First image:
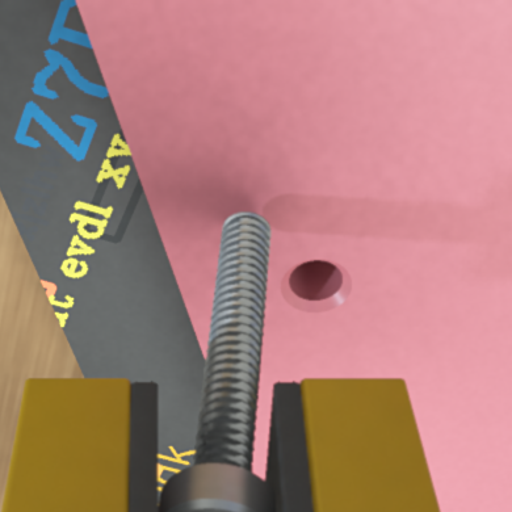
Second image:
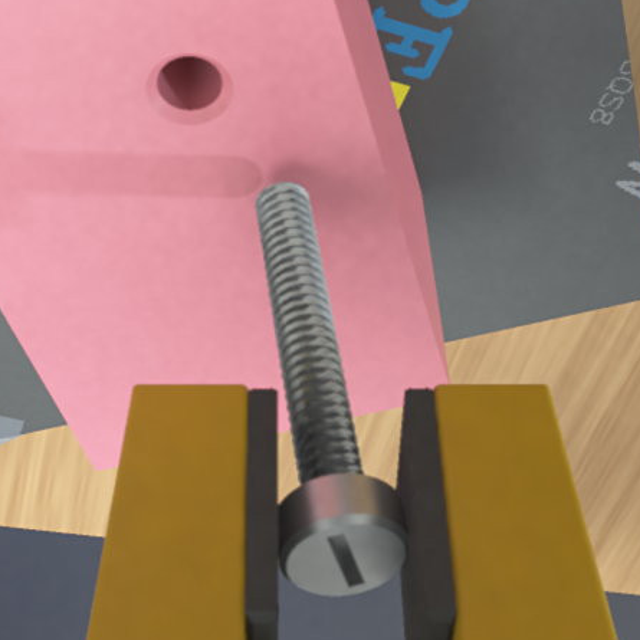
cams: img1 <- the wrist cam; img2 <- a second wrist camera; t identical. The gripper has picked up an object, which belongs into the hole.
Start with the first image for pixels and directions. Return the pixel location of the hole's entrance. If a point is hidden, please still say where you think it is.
(316,286)

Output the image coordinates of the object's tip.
(246,229)

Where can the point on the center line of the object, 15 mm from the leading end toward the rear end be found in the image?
(233,361)

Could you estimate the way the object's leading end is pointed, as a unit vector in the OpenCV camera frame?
[0.11, -0.69, 0.72]

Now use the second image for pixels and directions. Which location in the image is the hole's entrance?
(189,89)

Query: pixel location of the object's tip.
(281,200)

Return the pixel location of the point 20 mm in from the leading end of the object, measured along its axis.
(319,410)

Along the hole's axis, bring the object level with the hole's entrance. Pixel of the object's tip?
(280,178)

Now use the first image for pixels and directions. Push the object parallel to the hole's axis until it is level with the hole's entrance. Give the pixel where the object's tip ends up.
(246,210)

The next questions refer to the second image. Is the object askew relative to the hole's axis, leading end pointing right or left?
left

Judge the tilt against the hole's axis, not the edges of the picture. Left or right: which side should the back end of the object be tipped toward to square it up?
Left

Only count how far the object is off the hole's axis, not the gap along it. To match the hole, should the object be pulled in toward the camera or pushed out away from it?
Pulled in

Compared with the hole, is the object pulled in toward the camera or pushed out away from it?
Pushed out
